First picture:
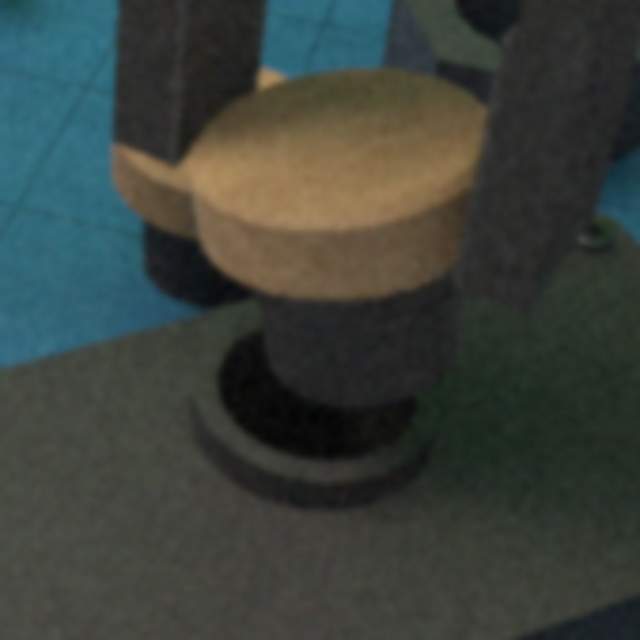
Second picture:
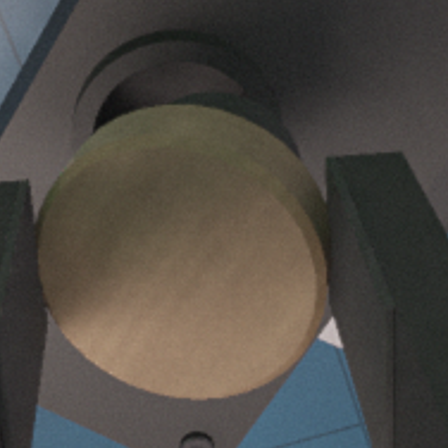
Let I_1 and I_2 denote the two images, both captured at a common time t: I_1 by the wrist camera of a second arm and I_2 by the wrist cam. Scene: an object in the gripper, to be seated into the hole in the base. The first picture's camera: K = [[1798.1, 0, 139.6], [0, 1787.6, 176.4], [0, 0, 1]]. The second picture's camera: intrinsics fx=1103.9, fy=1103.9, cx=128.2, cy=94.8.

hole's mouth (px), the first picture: (316, 387)
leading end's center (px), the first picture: (364, 345)
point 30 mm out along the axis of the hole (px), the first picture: (348, 177)
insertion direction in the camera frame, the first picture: [-0.05, 0.78, 0.63]
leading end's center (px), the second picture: (218, 169)
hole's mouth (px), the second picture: (177, 142)
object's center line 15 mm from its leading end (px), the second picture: (194, 226)
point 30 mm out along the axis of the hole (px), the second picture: (186, 256)
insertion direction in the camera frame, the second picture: [0.01, -0.36, 0.93]
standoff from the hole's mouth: 9.1 mm
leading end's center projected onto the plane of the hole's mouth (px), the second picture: (213, 139)
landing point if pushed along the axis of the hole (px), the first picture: (354, 404)

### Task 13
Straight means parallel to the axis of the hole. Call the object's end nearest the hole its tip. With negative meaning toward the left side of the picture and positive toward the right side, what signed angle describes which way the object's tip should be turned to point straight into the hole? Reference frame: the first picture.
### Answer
-13°

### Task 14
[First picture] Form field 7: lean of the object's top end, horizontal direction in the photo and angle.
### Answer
Left, 13°

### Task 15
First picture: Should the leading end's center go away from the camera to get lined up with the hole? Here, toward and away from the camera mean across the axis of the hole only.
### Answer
yes

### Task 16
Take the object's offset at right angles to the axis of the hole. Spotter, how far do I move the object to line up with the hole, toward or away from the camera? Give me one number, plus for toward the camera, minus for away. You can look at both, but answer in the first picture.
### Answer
-1.7 mm

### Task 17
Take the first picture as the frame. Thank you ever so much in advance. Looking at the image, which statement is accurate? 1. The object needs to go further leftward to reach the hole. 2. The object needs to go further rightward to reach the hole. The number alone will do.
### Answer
1

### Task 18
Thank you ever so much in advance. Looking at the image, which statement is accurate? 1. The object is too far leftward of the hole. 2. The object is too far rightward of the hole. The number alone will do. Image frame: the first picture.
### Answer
2

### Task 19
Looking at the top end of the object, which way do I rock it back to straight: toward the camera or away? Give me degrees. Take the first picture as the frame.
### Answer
Toward the camera, 6°

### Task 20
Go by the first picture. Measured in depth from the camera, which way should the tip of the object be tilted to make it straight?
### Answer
Away from the camera
